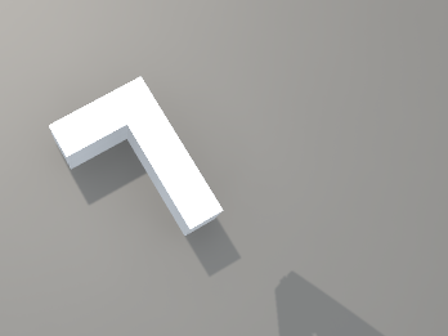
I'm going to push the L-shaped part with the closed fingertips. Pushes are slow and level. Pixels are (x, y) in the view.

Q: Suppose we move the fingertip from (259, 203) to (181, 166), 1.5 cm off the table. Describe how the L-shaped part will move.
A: It slides, and turns clockwise by about 15° (seen from above).
